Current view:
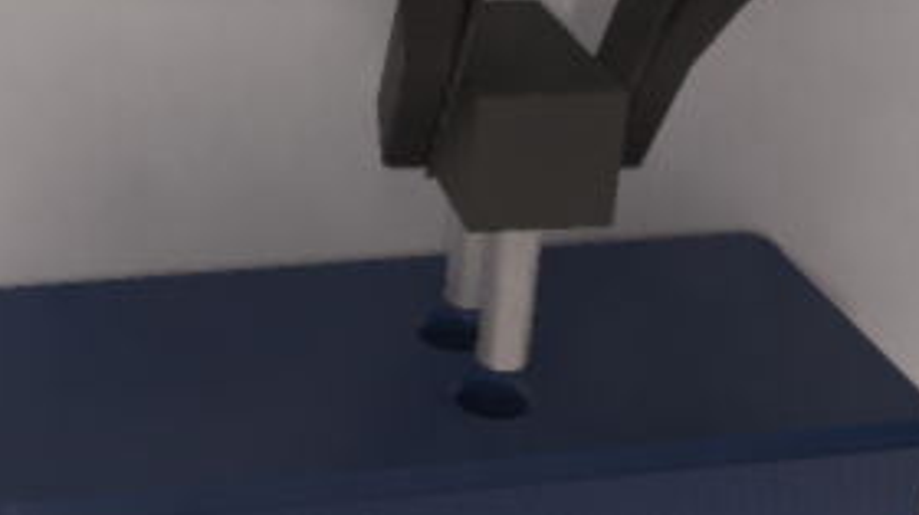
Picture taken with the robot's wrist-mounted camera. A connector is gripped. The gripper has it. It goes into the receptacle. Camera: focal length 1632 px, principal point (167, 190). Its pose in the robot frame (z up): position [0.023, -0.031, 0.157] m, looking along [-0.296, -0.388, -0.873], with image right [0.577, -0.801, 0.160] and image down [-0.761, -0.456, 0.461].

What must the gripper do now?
Swing the connector's back end 3° toward the camera, pivoting on its leading end. Roll it 3° counterclockwise, as seen from its back end. Shift the connector 3.8 mm away from the camera. Then guide it straight in.

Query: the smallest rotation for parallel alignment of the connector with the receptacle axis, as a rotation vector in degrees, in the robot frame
[2, -2, 0]

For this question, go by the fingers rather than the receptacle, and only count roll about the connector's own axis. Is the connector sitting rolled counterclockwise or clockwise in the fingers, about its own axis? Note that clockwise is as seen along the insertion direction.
Counterclockwise

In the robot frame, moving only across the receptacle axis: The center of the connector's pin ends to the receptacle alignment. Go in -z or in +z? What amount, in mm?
3.8 mm -z

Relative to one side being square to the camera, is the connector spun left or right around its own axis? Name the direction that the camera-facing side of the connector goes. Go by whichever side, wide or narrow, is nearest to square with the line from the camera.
Right

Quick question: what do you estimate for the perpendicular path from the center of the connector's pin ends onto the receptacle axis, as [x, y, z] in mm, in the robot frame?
[0.4, -0.6, -3.8]
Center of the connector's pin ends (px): (484, 326)
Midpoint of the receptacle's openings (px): (472, 361)
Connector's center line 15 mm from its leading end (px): (497, 188)
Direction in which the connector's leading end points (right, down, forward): [0.00, 0.91, 0.42]
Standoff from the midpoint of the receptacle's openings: 6.7 mm
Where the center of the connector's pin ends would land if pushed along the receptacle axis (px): (478, 383)
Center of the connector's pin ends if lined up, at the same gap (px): (479, 305)
